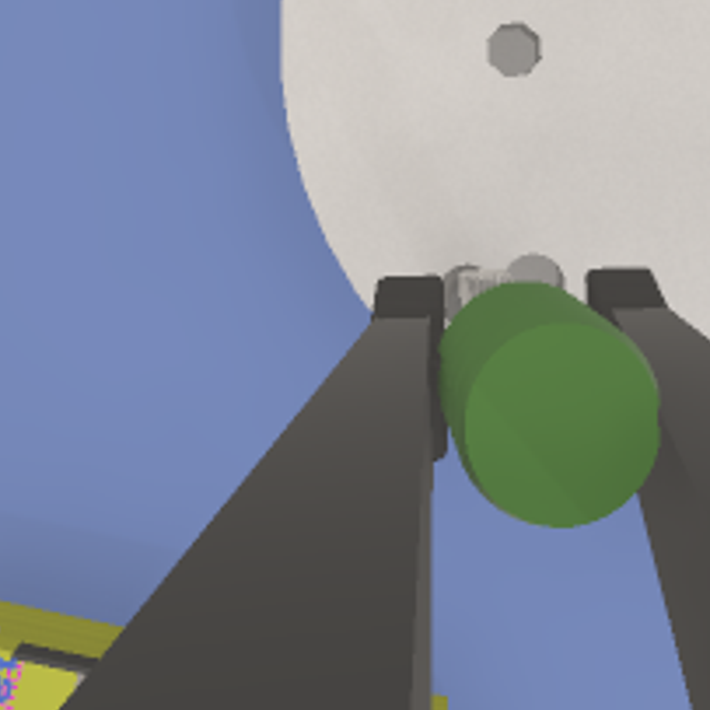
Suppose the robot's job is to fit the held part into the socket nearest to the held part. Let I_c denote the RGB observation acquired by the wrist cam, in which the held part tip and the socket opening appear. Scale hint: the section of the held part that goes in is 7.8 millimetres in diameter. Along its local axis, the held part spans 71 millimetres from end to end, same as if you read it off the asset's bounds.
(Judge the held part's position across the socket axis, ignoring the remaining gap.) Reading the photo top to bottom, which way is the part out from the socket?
Toward the bottom
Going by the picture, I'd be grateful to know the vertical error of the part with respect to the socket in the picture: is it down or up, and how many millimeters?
Down, 0.8 mm
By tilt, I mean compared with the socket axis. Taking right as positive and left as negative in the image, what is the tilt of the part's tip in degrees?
-5°
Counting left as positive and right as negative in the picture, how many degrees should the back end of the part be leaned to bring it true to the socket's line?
5°
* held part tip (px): [466, 293]
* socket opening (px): [533, 286]
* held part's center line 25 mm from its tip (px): [489, 324]
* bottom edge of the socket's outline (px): [533, 318]
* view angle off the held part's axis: 10°
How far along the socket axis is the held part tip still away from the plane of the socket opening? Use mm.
Unclear from nearly end-on: roughly 0 to 15 mm. A look from the side would help.
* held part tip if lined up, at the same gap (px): [534, 287]
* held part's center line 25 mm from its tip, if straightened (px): [468, 325]
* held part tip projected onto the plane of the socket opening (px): [466, 292]
